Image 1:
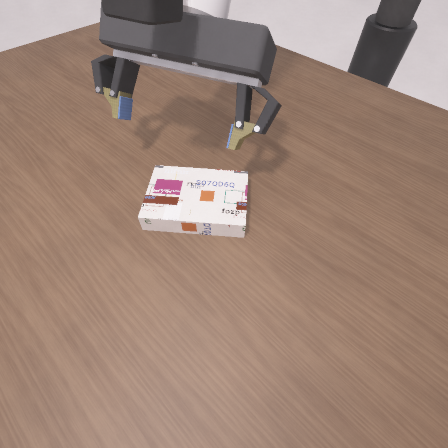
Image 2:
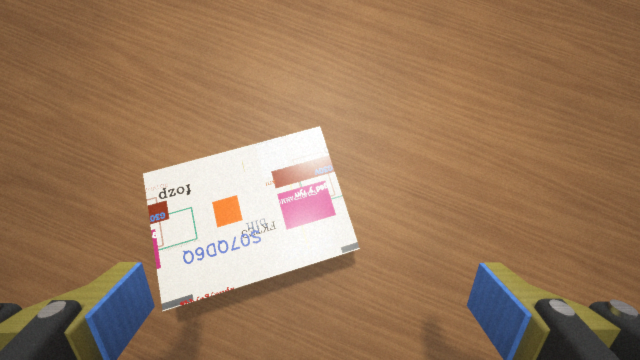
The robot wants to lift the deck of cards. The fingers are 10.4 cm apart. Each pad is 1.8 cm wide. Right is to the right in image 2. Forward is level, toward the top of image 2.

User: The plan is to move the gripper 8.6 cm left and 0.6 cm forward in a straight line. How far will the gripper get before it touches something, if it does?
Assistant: All the way
